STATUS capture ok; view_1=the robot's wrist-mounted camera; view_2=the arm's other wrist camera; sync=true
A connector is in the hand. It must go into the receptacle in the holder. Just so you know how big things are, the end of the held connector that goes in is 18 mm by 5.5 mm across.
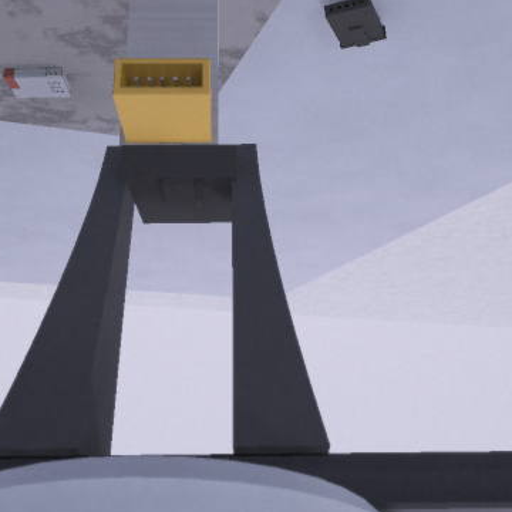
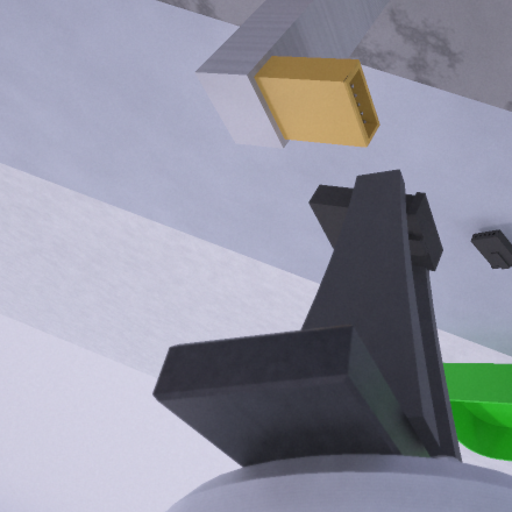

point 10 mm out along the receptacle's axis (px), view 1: (158, 52)
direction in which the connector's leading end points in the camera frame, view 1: [0.01, 0.46, 0.89]
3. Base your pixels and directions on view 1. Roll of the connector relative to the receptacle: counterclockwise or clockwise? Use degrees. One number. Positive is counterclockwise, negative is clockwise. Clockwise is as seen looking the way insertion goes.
0.0
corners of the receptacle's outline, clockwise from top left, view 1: (121, 63), (202, 63), (202, 87), (119, 87)
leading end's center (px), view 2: (326, 219)
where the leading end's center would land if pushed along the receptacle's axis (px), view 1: (189, 214)
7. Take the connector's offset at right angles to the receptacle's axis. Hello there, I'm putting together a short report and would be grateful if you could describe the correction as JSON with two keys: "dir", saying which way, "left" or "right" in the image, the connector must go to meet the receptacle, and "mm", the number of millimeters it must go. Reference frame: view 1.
{"dir": "left", "mm": 2}
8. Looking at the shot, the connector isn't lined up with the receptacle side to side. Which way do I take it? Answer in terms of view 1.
Left
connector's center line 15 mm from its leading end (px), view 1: (183, 184)
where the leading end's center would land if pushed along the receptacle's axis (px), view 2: (315, 217)
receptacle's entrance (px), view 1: (161, 75)
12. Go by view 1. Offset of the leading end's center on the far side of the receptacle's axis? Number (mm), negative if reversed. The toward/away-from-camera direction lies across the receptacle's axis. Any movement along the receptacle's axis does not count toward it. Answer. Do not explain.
-34
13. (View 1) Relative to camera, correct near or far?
Far
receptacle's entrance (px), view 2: (364, 104)
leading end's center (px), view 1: (188, 210)
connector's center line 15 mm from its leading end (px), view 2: (384, 227)
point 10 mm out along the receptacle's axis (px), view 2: (398, 107)
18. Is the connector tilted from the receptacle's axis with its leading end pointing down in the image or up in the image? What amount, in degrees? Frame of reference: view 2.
1.1 degrees down
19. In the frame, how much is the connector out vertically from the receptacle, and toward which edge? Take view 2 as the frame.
29 mm, toward the bottom edge
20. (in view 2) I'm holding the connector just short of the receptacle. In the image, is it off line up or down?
down
